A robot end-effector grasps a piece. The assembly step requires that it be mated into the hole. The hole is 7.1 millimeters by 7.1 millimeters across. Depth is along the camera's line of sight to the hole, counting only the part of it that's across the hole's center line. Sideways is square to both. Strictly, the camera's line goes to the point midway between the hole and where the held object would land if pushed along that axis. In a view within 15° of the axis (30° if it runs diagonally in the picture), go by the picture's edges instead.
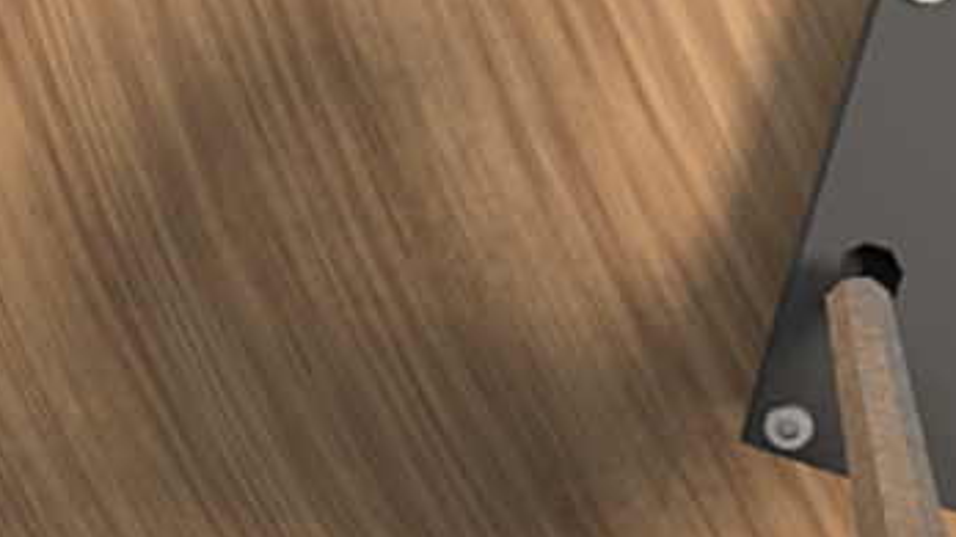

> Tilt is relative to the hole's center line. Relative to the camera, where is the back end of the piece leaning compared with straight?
Away from the camera

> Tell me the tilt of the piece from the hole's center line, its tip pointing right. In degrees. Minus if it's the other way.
-17
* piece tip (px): [857, 305]
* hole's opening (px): [869, 275]
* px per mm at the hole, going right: 8.8
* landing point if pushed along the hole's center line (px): [869, 275]
